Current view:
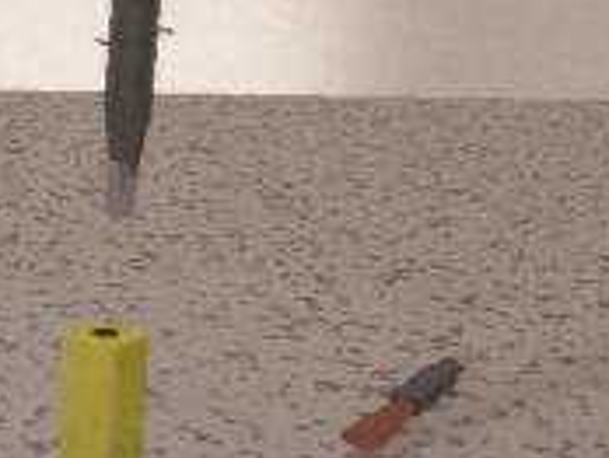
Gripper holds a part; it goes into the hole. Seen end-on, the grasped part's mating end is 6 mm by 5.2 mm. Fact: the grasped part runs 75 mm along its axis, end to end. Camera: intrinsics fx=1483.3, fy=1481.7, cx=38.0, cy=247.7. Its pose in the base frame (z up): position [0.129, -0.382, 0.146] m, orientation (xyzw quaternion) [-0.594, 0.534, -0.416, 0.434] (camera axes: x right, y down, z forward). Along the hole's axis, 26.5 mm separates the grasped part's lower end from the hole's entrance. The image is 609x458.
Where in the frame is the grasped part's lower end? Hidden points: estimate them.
(119, 214)

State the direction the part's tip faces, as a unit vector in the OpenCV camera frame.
[-0.06, 0.96, 0.28]

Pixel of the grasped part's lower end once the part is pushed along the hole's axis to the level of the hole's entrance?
(113, 350)

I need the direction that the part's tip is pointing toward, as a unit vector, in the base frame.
[0.00, 0.03, -1.00]

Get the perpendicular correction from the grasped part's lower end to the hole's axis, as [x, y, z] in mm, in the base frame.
[9.9, 1.8, 0.0]

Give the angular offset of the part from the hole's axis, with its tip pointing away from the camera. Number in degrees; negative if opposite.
0

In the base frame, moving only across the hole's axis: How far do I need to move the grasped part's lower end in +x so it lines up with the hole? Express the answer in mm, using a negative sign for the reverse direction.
9.9

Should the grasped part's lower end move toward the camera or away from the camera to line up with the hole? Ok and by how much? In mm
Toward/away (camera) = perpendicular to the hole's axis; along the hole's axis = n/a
9.9 mm away

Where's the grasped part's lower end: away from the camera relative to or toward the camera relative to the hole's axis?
toward

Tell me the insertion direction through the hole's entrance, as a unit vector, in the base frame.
[0.00, 0.00, -1.00]

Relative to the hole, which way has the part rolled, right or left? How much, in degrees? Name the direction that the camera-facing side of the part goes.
Can't tell exactly from this view: probably between 28° left and 21° right. I'd look again from closer, or from another side.

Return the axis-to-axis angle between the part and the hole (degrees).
2
